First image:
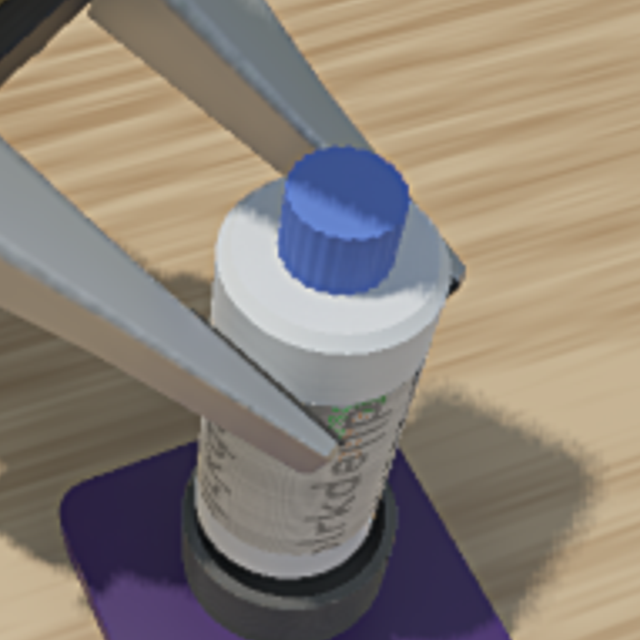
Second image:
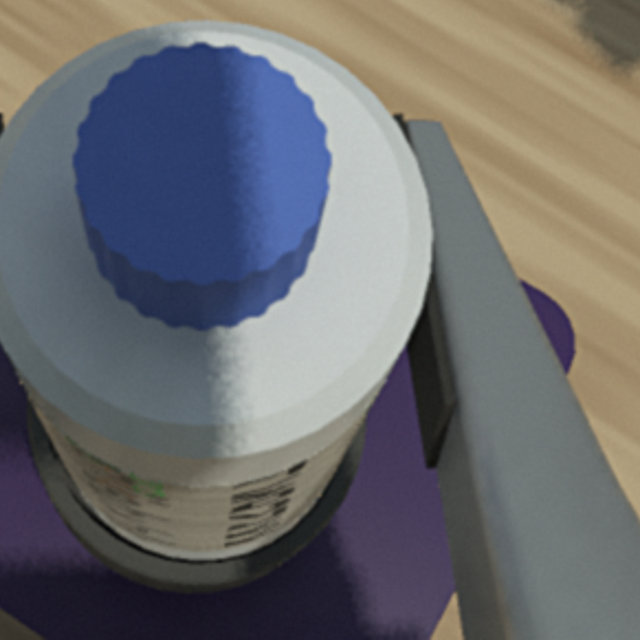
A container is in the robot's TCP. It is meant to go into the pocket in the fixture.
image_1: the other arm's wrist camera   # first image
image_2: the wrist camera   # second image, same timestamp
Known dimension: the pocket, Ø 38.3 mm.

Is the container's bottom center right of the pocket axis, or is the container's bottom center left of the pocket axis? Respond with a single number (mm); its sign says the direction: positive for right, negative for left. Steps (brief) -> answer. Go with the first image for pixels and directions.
Bottom at (283, 503), pocket at (290, 510)
Gap along the axis ≈ 2.0 mm
Pushed straight in, it lands at (283, 507)
Its miss has a component of 7.2 px left
Scale that way ≈ 5.02 px/mm
Offset = 7.2 / 5.02 = 1.4 mm
Final answer: -1.4

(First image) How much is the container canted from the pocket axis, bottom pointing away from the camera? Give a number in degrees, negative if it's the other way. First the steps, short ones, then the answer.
Bottom at (283, 503)
50 mm back along its center line: (315, 350)
If it were straight, that would be at (302, 355)
The difference has a component of 6.5 px away from the camera
At about 4.99 px/mm, that's 6.5 / 4.99 = 1.3 mm
Its top leans asin(1.3 / 50) = 1° that way, so its bottom points towards the camera
Final answer: -1

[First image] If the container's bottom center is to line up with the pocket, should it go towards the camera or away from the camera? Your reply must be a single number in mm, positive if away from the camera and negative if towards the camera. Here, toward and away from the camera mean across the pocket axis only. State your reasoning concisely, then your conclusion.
Bottom at (283, 503), pocket at (290, 510)
Gap along the axis ≈ 2.0 mm
Pushed straight in, it lands at (283, 507)
Its miss has a component of 1.7 px away from the camera
Scale that way ≈ 4.4 px/mm
Offset = 1.7 / 4.4 = 0.4 mm
Final answer: -0.4

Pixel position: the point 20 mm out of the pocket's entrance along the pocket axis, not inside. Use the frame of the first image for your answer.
(297, 458)

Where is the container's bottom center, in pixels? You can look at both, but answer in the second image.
(200, 413)

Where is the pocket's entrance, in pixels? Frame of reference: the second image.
(197, 404)

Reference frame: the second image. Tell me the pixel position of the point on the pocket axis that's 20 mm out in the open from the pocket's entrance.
(204, 372)

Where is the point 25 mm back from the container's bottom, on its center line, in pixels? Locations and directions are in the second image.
(200, 367)

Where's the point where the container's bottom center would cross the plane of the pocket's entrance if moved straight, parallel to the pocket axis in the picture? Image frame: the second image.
(199, 415)

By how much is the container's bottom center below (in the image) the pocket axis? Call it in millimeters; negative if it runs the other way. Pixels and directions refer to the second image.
1.5

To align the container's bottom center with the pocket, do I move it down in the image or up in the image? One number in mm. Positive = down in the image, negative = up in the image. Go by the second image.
-1.5

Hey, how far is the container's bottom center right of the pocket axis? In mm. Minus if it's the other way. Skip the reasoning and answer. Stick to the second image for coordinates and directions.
0.3

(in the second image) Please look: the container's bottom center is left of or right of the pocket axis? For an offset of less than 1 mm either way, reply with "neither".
neither
